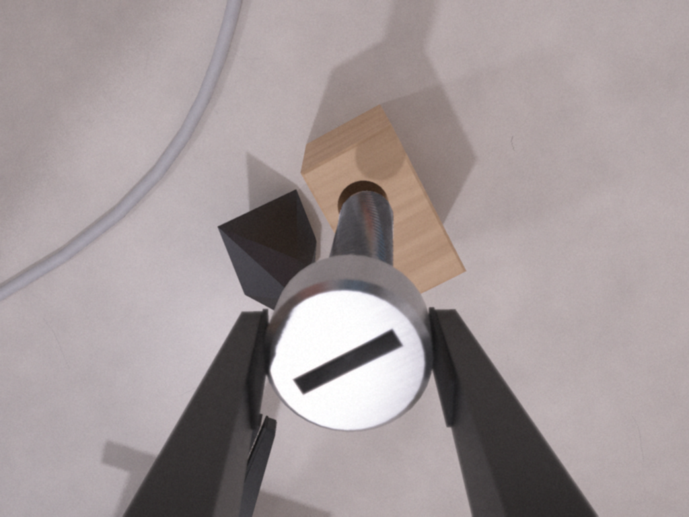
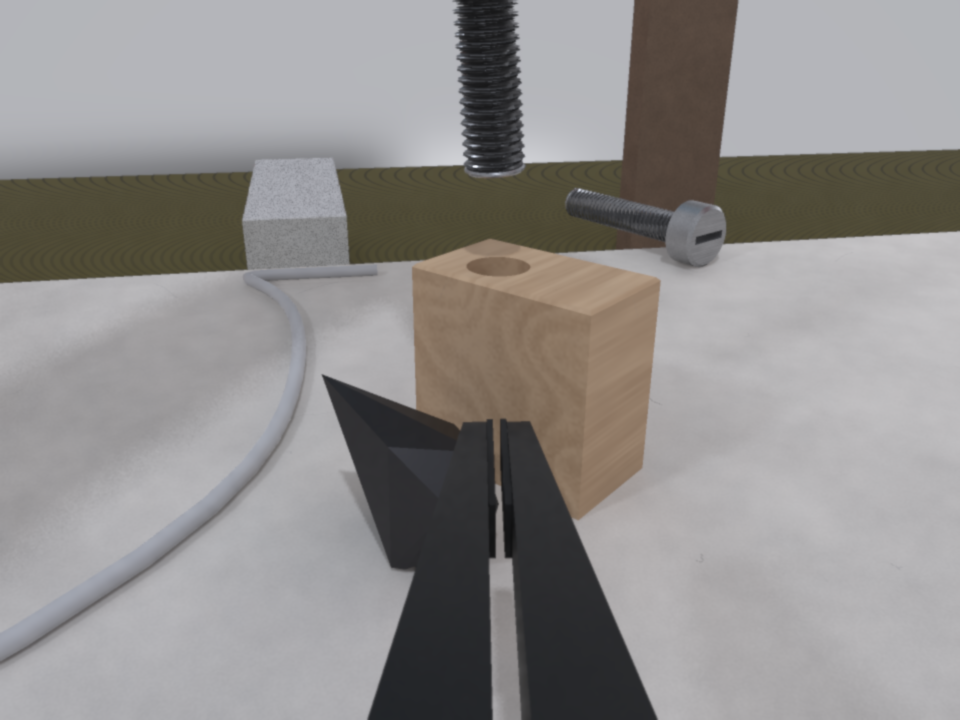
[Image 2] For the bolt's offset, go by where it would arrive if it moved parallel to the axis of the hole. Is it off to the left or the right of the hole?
left
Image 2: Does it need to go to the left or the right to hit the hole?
right
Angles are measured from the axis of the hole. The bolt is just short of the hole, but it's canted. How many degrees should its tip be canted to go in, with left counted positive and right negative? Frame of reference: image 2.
+3.9°
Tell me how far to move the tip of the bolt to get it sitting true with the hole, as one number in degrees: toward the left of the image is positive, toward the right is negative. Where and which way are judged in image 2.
3.9°
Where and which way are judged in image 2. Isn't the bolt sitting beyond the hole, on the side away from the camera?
Yes
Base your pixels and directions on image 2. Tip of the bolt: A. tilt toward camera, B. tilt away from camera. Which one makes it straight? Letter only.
A
